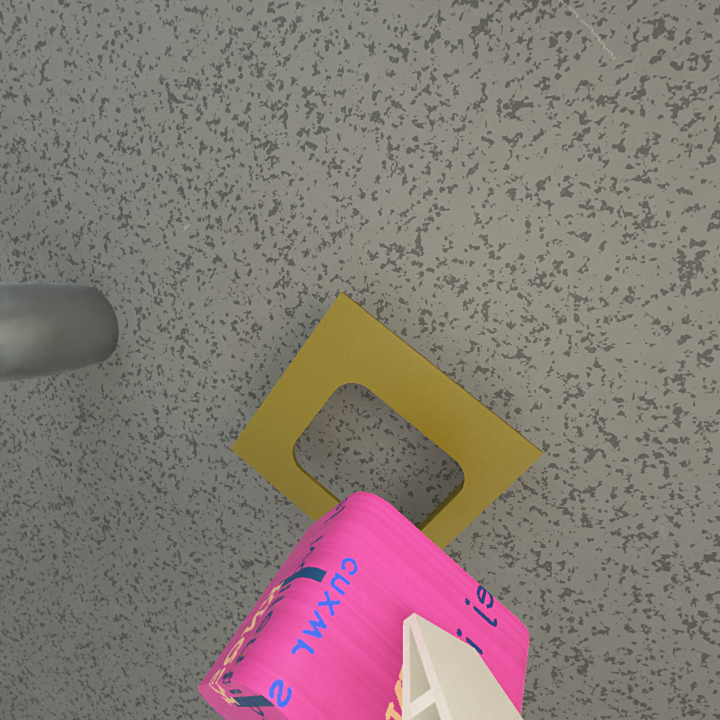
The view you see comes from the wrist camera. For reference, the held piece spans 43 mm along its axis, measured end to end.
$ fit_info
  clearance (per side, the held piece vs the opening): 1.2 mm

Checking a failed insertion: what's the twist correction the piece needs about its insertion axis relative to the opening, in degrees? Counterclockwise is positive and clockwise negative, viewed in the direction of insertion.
3.0°
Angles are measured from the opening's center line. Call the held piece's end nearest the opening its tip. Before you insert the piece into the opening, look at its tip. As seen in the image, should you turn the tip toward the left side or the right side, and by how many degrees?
The left side, 8.5 degrees
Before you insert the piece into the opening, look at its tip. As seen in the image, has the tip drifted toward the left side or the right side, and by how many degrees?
The right side, 8.5 degrees
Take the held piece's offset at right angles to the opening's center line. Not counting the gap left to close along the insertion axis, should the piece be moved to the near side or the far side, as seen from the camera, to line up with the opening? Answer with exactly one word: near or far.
near
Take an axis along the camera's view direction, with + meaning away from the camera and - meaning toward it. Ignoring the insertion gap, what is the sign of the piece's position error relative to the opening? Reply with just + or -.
+
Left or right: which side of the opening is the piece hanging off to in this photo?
right
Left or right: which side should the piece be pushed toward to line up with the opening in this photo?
left
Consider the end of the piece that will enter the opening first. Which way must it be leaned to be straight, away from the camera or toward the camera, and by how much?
Away from the camera, 22.1°
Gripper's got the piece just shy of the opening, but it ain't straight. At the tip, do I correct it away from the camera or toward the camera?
Away
